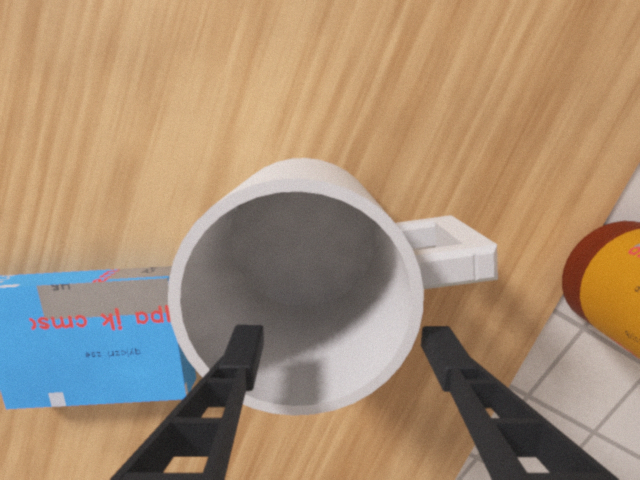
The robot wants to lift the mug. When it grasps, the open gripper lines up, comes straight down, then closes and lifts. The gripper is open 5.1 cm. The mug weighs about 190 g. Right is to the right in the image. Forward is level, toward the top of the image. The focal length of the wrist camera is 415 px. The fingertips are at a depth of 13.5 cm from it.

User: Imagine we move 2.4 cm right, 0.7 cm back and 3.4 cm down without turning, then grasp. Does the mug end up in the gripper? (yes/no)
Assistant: yes

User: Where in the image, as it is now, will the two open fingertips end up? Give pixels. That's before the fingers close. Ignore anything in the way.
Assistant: (333, 309) and (457, 310)
